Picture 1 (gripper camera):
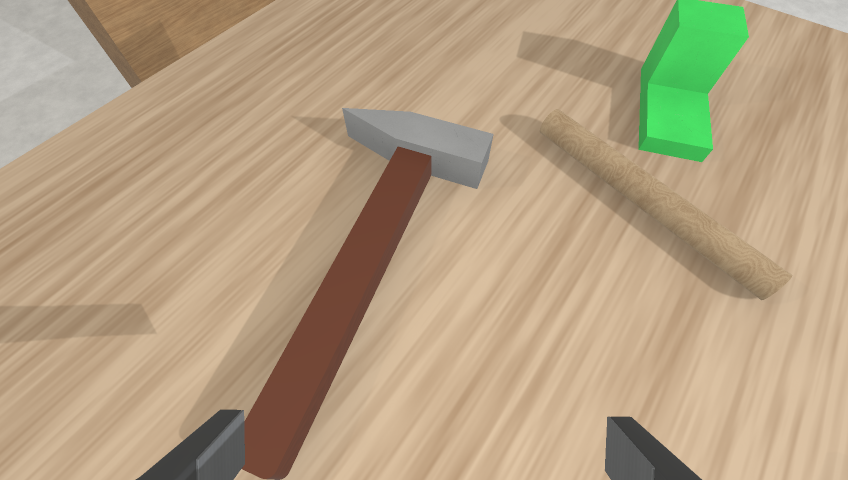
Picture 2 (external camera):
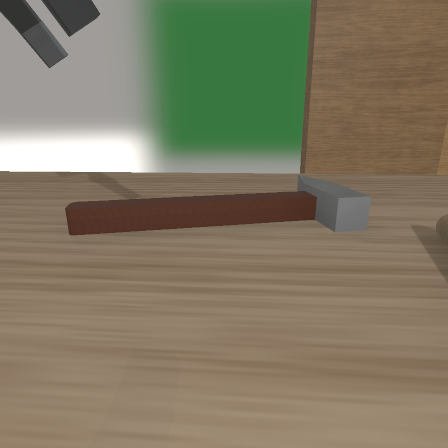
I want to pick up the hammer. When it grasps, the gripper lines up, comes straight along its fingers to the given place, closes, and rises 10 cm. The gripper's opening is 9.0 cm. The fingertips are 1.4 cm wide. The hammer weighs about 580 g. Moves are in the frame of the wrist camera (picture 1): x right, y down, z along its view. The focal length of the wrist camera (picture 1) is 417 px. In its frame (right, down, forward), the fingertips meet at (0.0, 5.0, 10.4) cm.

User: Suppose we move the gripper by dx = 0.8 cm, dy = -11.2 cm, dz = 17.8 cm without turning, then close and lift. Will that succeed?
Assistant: No
